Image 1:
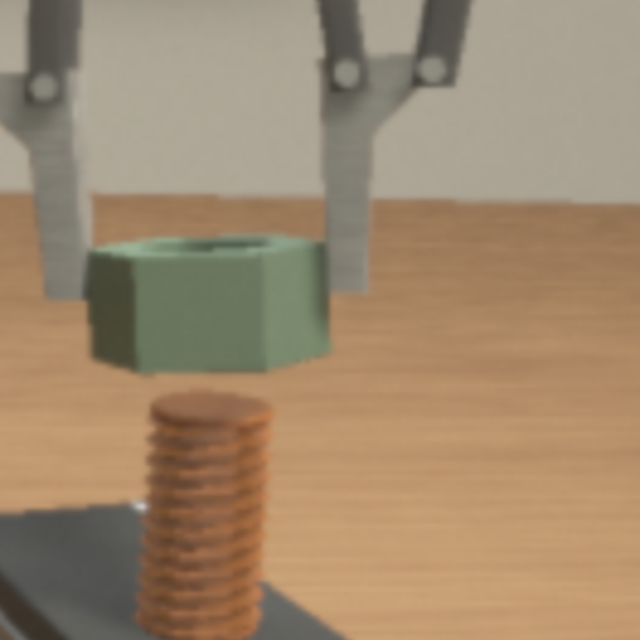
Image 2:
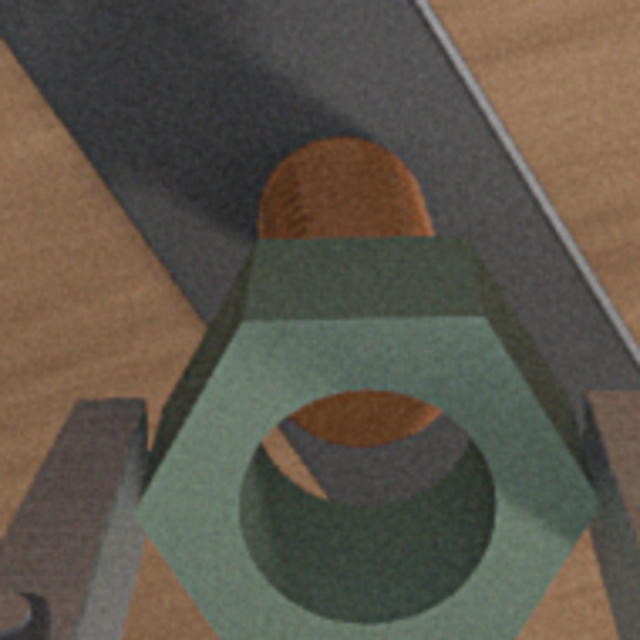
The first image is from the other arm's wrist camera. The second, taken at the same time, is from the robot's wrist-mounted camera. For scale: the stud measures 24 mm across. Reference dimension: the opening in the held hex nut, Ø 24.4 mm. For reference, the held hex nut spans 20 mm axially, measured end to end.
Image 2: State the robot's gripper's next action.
Tilt the held hex nut's tail end 4° to the right and 4° away from the viewer, pivoting on its leading end. Shift the held hex nut 0.9 mm to the right. Then guide it straight on.
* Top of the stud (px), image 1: (211,404)
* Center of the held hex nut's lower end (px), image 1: (209,357)
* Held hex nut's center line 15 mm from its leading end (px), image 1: (207,275)
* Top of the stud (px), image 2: (366,361)
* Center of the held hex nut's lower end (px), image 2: (366,403)
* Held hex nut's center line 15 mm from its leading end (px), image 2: (367,478)
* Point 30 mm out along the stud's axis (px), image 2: (395,524)
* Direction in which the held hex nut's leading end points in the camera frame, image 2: [-0.01, -0.19, 0.98]
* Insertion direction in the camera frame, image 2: [-0.09, -0.24, 0.97]
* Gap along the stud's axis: 8.8 mm
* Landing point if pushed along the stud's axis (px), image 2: (359,362)
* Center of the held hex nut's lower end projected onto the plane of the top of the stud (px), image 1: (207,404)

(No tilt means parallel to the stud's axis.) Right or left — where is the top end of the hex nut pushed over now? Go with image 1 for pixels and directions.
It is pushed over to the left.

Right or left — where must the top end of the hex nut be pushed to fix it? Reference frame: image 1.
It must be pushed to the right.

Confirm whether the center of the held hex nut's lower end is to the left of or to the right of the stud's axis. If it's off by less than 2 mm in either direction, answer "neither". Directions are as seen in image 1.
neither
